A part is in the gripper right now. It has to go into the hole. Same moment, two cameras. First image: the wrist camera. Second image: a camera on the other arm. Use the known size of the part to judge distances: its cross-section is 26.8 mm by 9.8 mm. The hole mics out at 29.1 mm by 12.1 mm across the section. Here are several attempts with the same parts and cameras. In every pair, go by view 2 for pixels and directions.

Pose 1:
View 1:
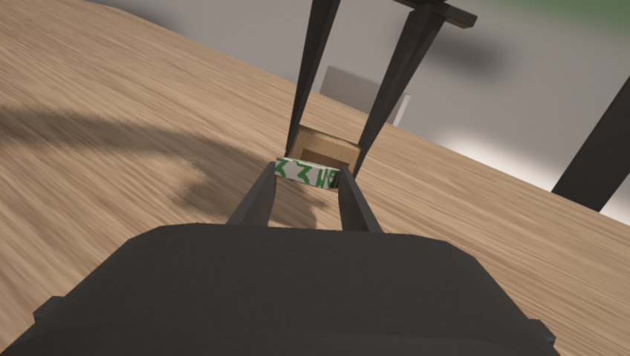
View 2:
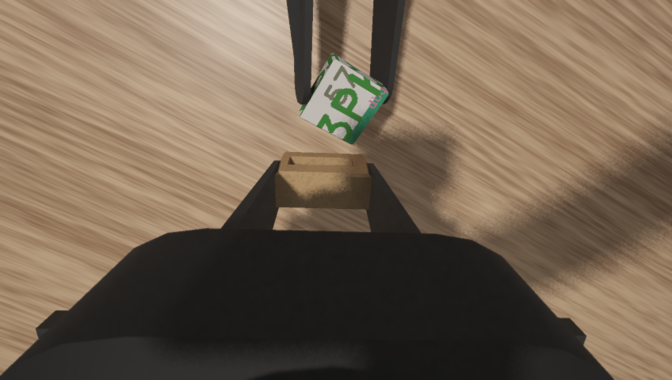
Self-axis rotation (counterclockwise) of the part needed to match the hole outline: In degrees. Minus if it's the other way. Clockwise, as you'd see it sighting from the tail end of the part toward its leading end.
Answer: -8.6

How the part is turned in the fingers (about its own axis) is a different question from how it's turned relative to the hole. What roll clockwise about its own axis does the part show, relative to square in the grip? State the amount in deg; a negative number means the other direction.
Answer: 11.3

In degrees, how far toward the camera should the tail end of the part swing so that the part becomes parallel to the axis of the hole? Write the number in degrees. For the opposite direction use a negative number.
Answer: -10.0

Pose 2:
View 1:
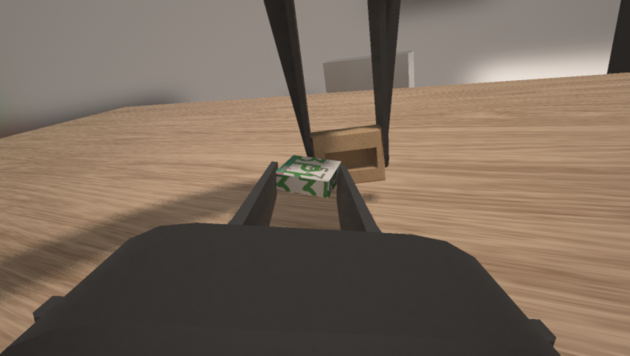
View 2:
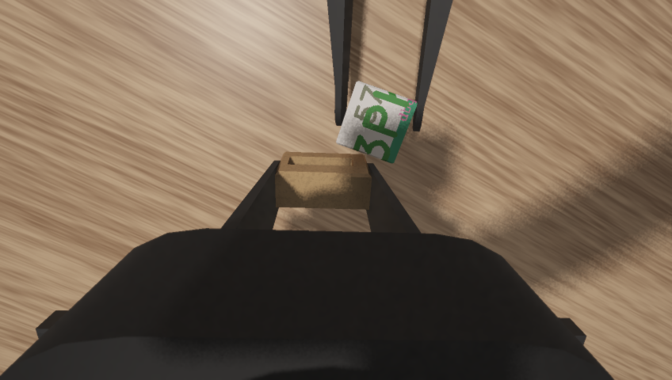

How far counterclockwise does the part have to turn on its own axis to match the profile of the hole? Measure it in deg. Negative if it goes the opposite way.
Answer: 10.5

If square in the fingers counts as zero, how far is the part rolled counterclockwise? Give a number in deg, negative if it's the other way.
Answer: 0.8

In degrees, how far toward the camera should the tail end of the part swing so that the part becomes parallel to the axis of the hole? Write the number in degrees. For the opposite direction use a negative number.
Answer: 4.2

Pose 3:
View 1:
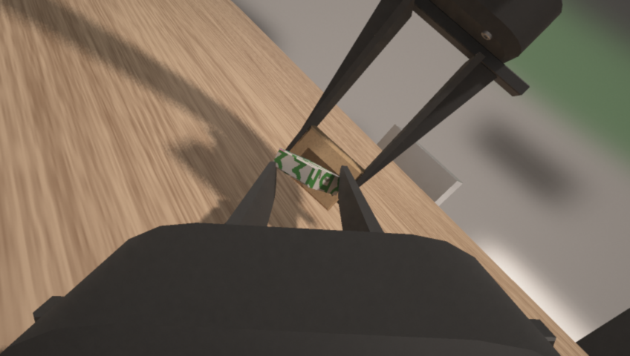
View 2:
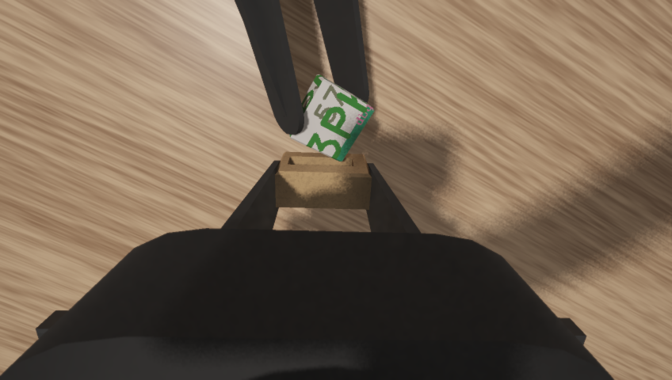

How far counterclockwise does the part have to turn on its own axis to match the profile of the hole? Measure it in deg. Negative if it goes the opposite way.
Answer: -17.7

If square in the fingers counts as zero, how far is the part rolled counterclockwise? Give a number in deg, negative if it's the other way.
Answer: -28.2

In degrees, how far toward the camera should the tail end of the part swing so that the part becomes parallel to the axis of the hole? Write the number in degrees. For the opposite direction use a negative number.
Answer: 0.3

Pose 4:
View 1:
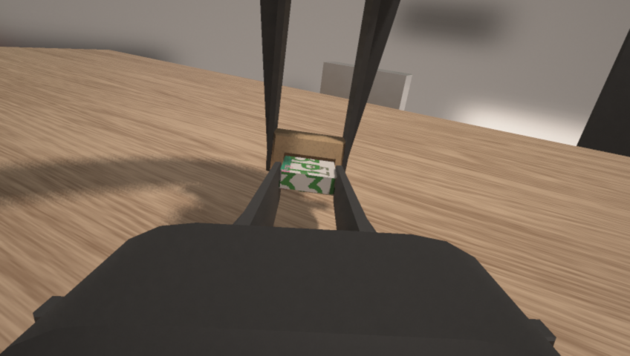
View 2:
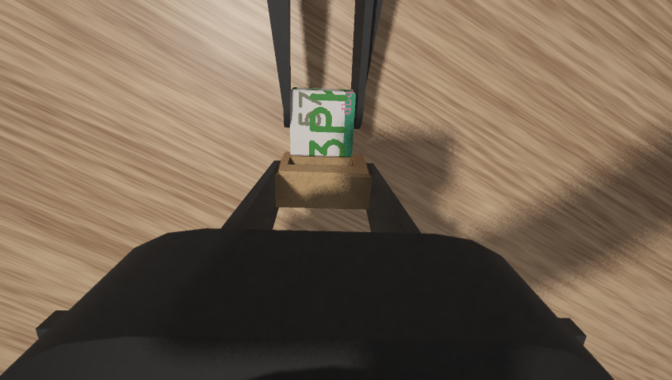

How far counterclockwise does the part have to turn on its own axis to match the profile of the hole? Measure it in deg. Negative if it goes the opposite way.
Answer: 0.0

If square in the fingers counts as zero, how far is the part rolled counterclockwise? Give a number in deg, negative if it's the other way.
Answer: -4.5

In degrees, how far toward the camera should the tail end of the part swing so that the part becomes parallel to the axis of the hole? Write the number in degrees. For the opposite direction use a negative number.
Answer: 0.0

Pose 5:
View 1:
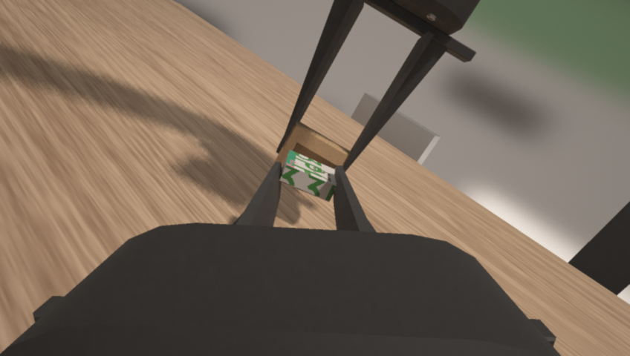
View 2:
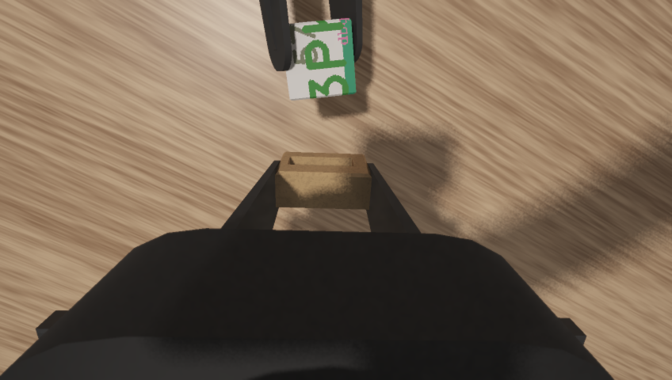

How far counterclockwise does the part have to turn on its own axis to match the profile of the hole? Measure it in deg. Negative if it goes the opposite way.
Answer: -5.1

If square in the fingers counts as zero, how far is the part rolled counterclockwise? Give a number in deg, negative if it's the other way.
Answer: -21.0

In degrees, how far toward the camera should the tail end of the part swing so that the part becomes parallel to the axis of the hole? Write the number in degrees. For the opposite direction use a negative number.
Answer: 0.6
